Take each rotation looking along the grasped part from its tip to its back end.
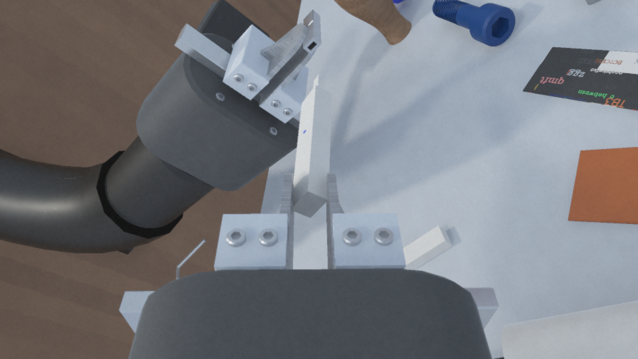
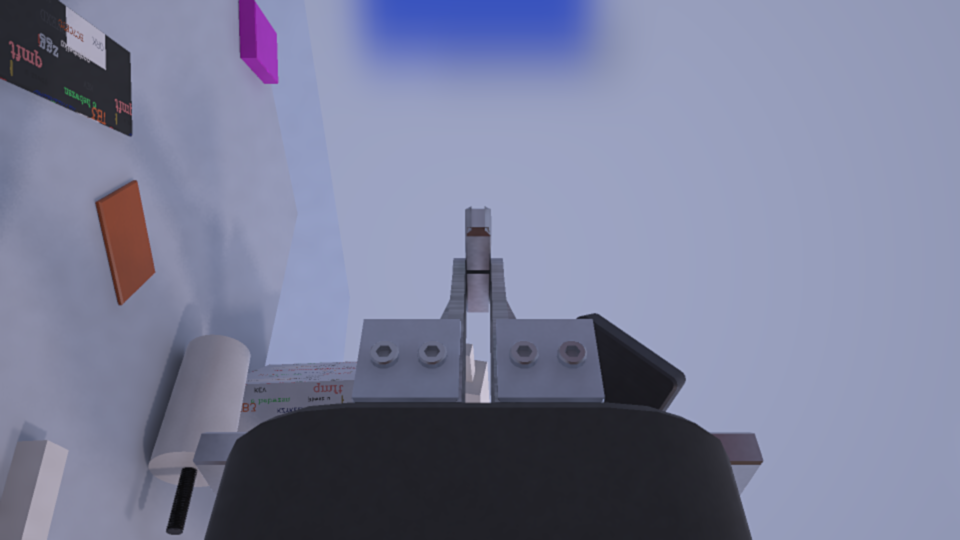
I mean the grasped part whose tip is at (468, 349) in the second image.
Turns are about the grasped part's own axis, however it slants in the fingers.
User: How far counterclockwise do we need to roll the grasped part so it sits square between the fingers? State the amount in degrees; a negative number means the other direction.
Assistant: -31
